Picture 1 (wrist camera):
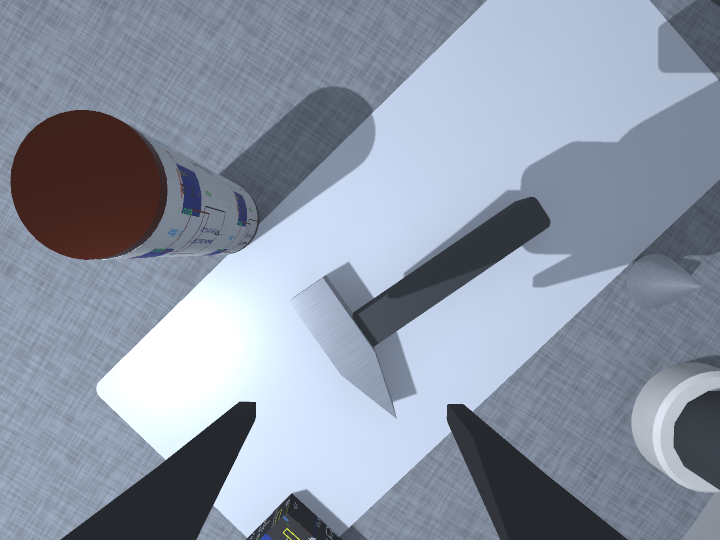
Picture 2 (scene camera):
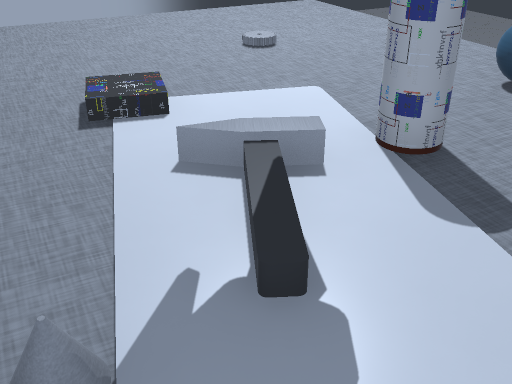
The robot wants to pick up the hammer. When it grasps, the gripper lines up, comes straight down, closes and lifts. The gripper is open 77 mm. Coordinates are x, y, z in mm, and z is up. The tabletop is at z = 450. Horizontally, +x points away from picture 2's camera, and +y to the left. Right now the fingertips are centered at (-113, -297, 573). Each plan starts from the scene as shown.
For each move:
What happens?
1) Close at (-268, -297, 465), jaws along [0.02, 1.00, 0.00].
It swings in the fingers, since they grip too far from its center of mass.
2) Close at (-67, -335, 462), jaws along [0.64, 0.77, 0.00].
The fingers miss it, and close on air.
